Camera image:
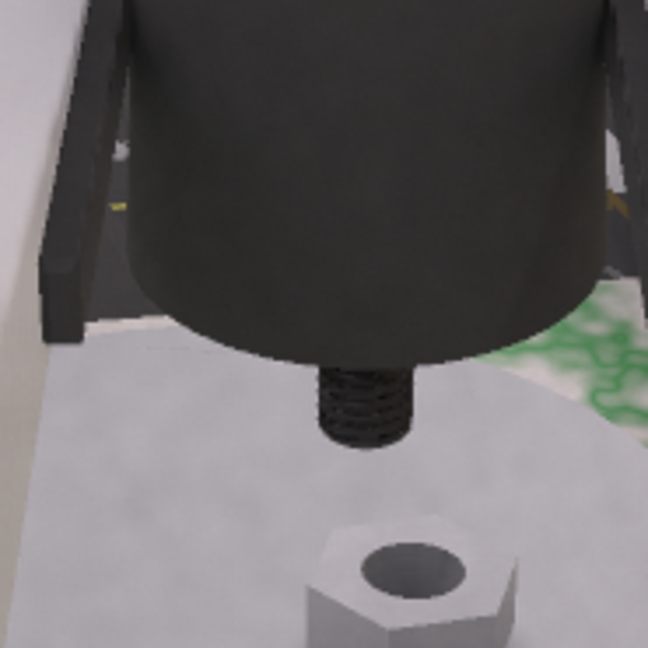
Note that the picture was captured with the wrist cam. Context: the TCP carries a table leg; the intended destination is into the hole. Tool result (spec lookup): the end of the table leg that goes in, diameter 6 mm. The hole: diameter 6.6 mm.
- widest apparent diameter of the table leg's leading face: 93 px
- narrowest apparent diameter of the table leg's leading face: 52 px
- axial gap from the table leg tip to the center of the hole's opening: 9.8 mm
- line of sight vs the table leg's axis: 56 deg
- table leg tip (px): [365, 424]
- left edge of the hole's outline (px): [361, 568]
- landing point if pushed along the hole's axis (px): [361, 560]
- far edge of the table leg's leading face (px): [366, 398]
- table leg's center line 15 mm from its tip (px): [366, 212]
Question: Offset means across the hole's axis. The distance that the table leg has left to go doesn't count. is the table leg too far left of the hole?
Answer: yes
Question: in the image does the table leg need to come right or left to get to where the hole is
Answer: right
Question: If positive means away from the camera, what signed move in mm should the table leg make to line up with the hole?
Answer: -0.9 mm
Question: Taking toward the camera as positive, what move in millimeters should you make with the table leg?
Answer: 0.9 mm
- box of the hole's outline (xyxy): [361, 542, 465, 598]
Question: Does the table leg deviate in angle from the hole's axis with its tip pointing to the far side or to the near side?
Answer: far side
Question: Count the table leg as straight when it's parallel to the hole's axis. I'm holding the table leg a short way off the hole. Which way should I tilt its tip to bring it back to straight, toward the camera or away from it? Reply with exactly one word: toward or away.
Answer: toward
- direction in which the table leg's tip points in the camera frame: [0.01, 0.88, 0.47]
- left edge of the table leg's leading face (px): [318, 423]
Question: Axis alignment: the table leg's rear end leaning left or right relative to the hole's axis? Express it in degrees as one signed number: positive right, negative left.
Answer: -1
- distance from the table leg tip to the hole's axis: 3.4 mm
